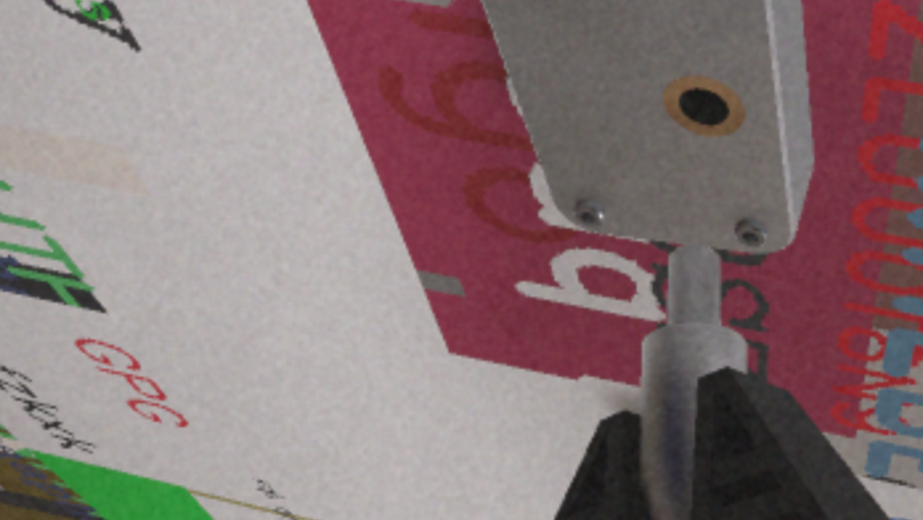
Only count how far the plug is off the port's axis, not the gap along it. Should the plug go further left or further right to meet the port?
left

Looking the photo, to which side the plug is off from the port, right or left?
Right

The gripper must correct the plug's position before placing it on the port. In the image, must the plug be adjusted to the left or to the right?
To the left

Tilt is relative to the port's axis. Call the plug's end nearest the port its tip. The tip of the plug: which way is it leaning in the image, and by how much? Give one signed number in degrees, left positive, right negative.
16°

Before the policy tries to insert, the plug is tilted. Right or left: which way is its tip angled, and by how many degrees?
Left, 16 degrees

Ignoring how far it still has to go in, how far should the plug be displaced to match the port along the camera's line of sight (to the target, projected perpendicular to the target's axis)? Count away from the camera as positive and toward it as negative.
-2.0 mm

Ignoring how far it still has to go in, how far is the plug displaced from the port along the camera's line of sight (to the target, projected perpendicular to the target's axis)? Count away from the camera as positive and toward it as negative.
+2.0 mm

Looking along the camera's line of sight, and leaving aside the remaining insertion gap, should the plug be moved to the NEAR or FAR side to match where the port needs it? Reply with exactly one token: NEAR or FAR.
NEAR

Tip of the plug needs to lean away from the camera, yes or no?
Yes
